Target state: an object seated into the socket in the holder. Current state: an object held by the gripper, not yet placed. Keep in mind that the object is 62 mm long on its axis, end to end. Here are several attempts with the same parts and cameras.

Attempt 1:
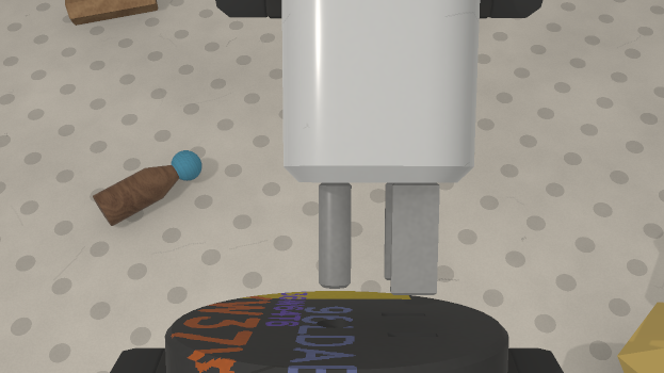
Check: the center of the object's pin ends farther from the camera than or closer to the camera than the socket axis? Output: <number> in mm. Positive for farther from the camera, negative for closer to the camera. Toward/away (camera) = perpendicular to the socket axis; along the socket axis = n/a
0.0
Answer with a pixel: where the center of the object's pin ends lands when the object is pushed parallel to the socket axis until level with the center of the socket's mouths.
(373, 323)
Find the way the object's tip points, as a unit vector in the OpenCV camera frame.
[0.00, 0.99, 0.15]
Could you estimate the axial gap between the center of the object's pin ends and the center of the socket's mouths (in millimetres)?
5.7 mm

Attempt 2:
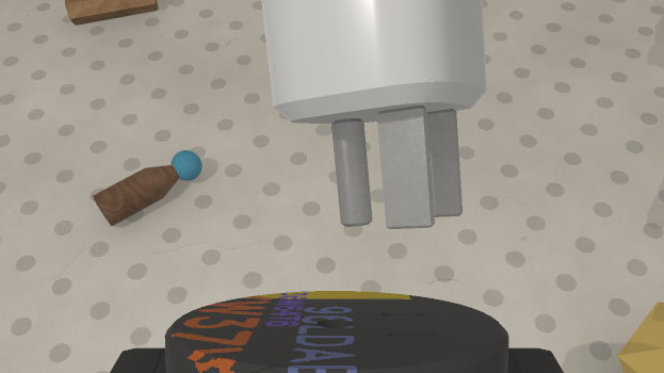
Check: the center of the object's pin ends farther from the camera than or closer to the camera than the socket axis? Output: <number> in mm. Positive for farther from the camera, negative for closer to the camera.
-1.0
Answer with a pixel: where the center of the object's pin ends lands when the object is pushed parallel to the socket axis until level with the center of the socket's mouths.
(391, 325)
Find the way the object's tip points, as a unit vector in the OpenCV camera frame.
[0.10, 0.98, 0.17]
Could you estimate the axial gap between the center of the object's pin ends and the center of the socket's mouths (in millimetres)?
15.2 mm

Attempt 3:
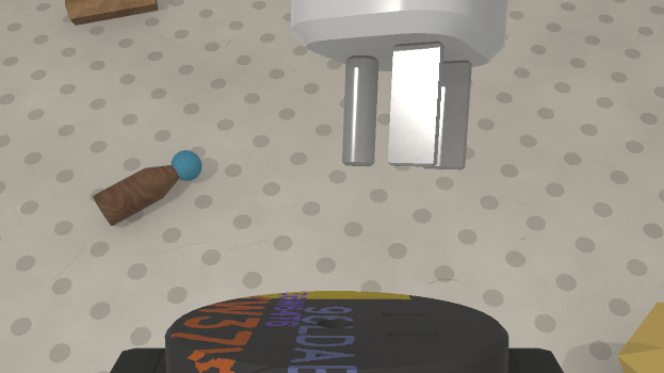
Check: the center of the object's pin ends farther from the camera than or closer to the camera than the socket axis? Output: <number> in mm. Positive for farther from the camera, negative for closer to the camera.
-0.5
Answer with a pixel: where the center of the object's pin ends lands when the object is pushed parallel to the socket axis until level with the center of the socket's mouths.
(391, 325)
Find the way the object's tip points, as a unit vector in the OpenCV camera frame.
[-0.04, 0.99, 0.15]
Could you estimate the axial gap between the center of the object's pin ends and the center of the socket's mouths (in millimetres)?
23.3 mm

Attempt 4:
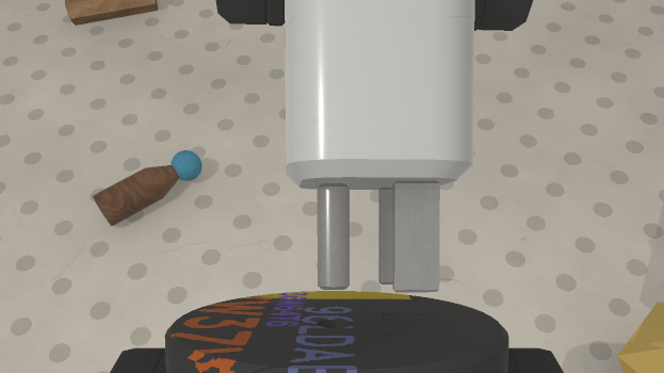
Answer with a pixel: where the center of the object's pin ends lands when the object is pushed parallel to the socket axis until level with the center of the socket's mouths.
(372, 323)
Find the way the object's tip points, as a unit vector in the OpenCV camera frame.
[0.00, 1.00, 0.06]
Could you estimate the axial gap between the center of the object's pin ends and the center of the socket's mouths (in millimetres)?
5.4 mm

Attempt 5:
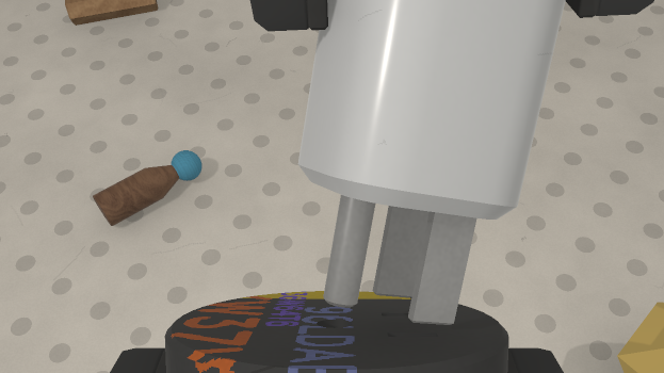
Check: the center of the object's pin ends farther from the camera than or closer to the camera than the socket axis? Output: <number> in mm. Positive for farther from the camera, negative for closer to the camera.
-4.8
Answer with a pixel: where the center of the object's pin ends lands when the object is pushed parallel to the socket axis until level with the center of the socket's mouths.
(377, 331)
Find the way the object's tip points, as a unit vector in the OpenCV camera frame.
[-0.17, 0.96, 0.20]
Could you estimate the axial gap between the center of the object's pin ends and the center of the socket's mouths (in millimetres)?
3.7 mm

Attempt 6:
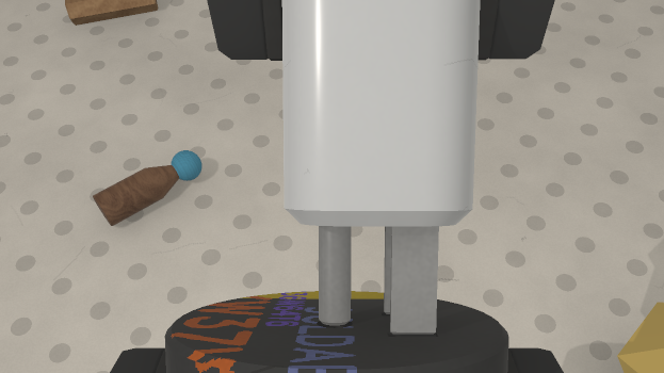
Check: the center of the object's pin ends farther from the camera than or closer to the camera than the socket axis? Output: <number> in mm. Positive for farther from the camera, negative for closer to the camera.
0.0
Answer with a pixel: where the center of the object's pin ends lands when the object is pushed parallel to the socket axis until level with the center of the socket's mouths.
(373, 323)
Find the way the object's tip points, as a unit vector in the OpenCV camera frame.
[0.00, 0.99, 0.15]
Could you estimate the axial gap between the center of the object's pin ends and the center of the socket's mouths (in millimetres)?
0.1 mm

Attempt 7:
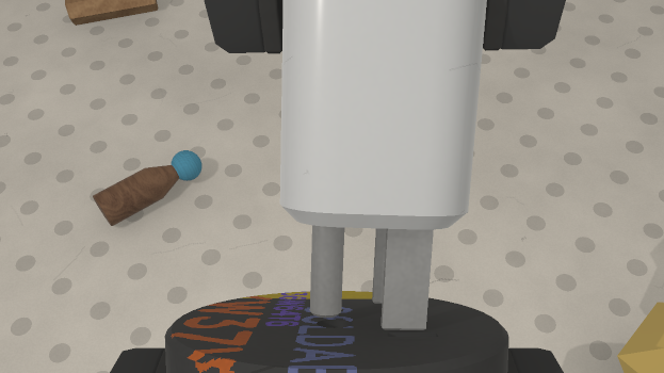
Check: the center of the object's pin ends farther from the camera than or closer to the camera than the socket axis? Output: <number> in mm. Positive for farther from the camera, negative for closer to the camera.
1.6
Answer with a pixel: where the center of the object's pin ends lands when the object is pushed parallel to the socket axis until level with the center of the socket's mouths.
(363, 321)
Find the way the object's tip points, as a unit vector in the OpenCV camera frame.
[-0.04, 0.97, 0.23]
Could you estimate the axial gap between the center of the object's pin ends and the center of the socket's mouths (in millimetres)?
1.0 mm
